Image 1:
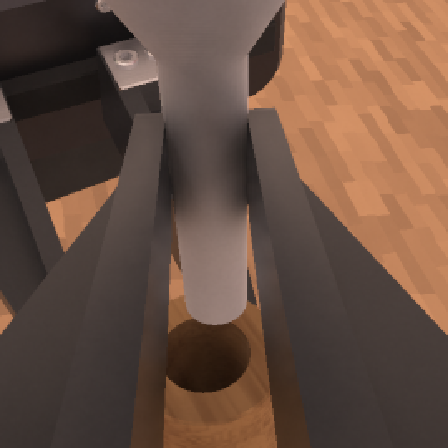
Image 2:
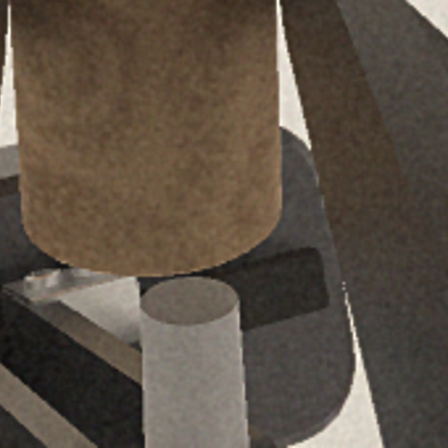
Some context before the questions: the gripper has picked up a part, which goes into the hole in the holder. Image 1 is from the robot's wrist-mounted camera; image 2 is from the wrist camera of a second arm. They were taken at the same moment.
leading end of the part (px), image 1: (216, 300)
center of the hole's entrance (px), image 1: (205, 353)
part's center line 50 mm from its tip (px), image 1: (199, 17)
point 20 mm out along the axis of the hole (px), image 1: (199, 265)
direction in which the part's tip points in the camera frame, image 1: [0.03, 0.84, 0.55]
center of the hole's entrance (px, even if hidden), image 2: (152, 211)
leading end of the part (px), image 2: (189, 300)
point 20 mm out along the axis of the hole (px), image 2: (160, 398)
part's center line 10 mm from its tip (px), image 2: (194, 396)
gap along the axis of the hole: 8.2 mm
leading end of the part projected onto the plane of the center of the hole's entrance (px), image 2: (186, 221)
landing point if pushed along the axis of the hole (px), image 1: (217, 335)

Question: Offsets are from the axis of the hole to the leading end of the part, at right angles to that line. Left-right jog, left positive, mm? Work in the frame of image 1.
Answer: 2.1 mm

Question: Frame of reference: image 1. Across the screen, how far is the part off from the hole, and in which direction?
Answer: 2.1 mm to the right

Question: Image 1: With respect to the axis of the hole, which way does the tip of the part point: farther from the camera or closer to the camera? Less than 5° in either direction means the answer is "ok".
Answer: ok

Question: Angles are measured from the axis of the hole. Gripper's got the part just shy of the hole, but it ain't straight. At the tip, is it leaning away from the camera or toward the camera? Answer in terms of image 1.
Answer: Toward

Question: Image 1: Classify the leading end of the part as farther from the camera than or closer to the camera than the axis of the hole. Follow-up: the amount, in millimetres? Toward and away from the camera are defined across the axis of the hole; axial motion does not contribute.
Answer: farther, 3.2 mm

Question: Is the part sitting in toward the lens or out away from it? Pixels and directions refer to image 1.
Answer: out

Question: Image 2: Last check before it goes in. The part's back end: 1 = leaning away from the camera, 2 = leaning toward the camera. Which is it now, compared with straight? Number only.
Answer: 2

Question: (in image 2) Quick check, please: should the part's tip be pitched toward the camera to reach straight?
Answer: Yes

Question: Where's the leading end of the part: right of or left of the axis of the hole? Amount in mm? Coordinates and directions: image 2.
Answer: right, 3.2 mm

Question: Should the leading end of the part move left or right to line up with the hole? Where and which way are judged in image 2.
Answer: left
